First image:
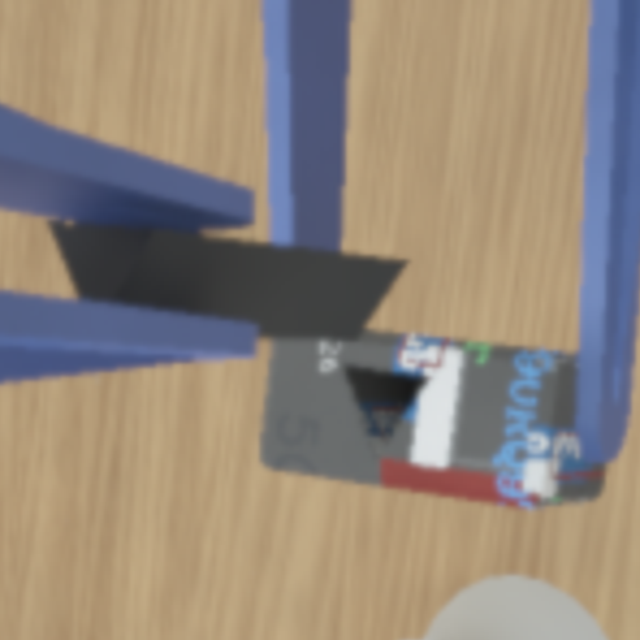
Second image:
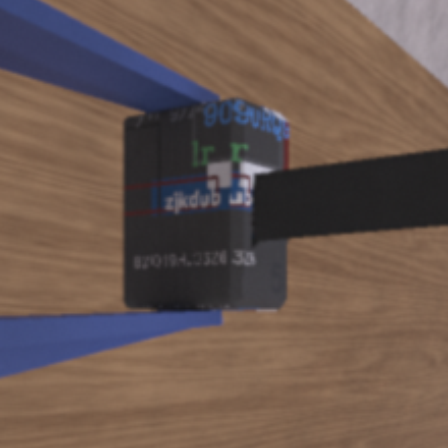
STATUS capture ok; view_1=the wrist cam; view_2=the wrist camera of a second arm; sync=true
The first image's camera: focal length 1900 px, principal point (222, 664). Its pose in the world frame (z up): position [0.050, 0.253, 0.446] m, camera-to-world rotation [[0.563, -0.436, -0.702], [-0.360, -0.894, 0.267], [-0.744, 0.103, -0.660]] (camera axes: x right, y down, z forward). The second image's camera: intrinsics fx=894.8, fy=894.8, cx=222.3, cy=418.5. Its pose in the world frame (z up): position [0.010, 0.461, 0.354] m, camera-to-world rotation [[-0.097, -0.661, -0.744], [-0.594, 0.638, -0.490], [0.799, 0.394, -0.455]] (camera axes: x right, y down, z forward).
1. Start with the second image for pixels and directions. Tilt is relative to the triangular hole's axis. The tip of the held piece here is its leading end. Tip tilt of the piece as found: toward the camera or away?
As found, the tip is tilted 2° toward the camera.
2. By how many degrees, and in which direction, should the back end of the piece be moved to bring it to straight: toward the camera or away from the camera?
2°, toward the camera
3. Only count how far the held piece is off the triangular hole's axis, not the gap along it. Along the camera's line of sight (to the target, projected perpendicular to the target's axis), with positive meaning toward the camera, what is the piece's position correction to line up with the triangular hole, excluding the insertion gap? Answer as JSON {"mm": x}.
{"mm": -14}
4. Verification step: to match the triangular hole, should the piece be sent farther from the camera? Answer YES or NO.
YES
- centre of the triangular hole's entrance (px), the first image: (383, 398)
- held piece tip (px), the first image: (362, 285)
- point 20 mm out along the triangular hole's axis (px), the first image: (318, 396)
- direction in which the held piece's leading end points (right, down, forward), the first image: [0.45, -0.14, 0.88]
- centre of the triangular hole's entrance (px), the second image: (262, 217)
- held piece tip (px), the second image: (263, 209)
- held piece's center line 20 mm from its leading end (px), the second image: (364, 199)
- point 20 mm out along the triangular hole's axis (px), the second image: (352, 210)
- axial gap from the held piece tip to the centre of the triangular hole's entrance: 0.009 m
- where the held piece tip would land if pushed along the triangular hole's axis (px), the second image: (222, 213)
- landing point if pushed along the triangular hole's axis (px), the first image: (391, 290)
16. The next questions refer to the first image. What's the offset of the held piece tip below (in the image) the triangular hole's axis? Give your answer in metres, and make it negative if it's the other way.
-0.014
